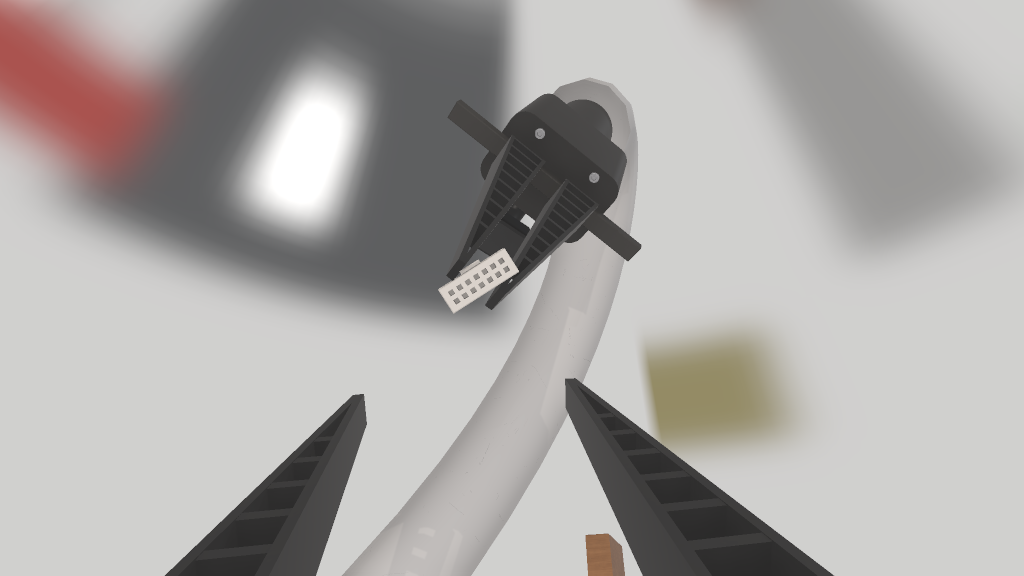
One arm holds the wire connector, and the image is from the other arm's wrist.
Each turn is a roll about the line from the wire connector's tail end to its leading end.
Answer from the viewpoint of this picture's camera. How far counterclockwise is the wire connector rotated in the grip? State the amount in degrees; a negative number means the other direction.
-20
